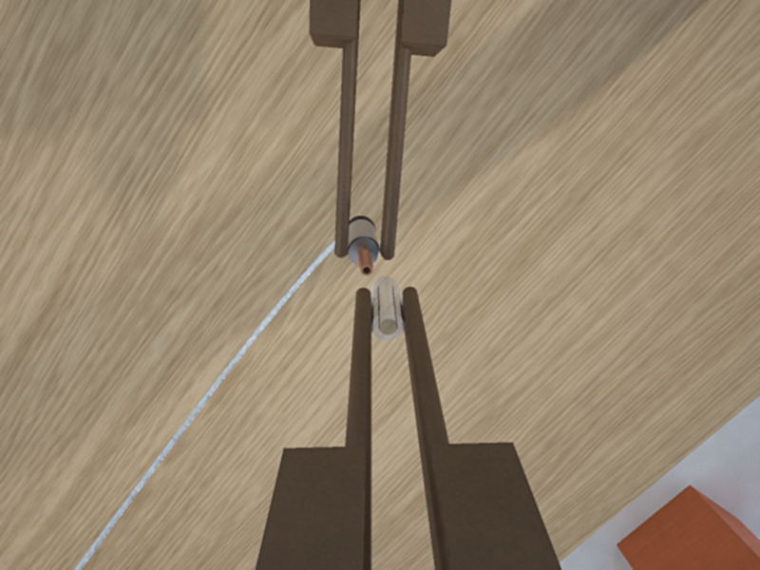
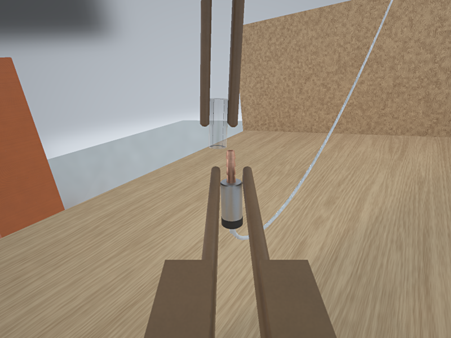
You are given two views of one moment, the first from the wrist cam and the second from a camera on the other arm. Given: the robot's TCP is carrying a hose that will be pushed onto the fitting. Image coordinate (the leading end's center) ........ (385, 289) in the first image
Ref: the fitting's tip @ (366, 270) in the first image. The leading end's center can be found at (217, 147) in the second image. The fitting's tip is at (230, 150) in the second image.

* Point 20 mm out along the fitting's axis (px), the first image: (370, 294)
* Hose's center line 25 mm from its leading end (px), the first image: (387, 322)
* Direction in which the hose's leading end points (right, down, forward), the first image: [-0.02, -0.43, 0.90]
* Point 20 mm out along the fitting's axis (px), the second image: (229, 115)
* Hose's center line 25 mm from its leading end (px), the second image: (218, 104)
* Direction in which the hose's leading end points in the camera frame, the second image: [-0.04, 0.94, 0.33]
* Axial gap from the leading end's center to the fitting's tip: 0.5 mm
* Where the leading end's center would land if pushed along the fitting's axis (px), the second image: (217, 147)
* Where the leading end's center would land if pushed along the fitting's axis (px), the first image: (385, 288)

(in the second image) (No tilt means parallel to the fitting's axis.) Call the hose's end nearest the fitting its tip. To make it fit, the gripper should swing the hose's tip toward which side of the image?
Right

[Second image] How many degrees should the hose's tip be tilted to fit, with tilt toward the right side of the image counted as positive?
4°

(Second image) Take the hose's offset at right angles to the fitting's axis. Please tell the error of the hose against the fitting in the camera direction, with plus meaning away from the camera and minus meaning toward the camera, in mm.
+7.3 mm

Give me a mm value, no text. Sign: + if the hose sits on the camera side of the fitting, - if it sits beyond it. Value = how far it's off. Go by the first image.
-8.8

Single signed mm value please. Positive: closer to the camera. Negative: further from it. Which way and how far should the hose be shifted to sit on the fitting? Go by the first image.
8.8
